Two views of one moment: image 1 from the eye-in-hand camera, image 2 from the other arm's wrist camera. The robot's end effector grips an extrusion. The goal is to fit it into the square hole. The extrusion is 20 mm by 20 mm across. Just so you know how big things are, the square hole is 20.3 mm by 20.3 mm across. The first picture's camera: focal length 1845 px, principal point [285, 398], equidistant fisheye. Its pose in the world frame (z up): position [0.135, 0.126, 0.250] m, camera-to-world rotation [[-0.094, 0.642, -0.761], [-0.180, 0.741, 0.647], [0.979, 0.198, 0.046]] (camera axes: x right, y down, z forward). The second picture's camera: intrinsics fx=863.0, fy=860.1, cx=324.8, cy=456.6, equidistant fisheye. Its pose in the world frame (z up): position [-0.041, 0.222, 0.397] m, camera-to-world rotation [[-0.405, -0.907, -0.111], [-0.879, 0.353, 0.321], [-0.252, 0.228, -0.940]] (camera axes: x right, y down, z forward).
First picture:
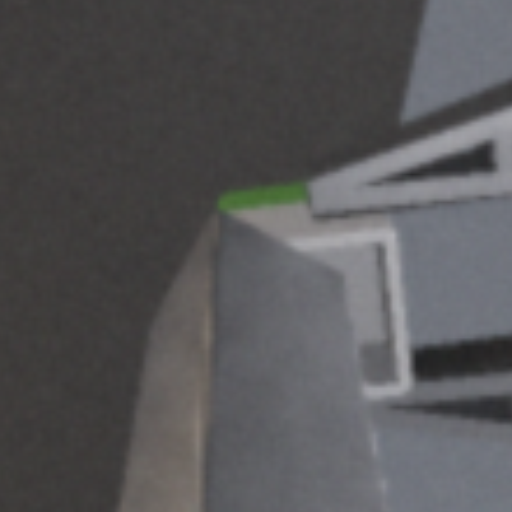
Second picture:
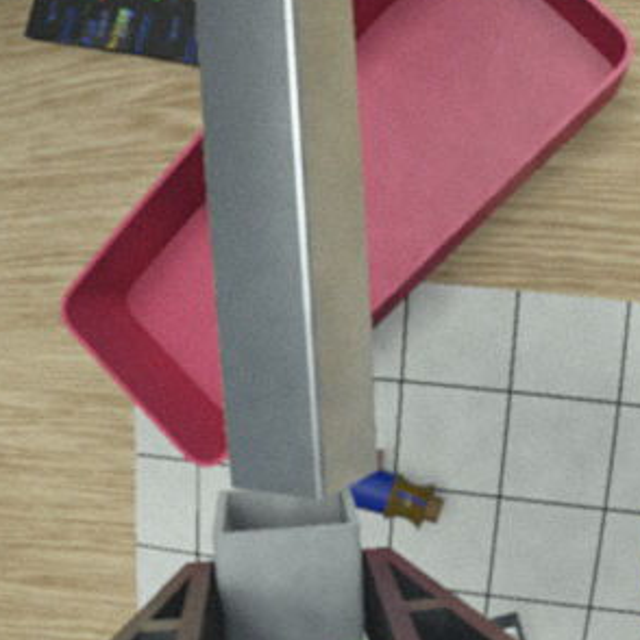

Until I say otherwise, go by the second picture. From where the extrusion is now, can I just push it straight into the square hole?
No. Turn the extrusion 35° counterclockwise, as seen from its rear end. Move the extrusion 4.1 mm left and 9.3 mm closer to the camera. Then push it straight in.
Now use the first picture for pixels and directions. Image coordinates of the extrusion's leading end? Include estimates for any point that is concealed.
[246, 305]
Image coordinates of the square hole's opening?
[317, 322]
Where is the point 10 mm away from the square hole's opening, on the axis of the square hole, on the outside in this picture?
[322, 344]
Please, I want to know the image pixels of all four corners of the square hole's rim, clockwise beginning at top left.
[233, 259], [384, 240], [399, 383], [252, 402]
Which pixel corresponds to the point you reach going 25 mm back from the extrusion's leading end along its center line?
[246, 363]
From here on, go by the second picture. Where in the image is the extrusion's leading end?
[305, 477]
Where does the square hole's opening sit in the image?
[284, 506]
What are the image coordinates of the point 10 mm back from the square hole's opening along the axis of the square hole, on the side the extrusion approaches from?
[279, 450]
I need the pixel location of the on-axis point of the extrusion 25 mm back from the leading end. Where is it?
[296, 339]
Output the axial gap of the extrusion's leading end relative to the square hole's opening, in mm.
2.0
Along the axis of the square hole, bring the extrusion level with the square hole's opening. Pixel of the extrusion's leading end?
[306, 487]
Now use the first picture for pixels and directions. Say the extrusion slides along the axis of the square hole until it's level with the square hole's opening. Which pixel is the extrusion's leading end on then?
[246, 301]
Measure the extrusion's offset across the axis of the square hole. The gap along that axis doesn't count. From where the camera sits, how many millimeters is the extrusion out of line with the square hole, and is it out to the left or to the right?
9.1 mm, to the left
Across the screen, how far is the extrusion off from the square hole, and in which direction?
9.1 mm to the left
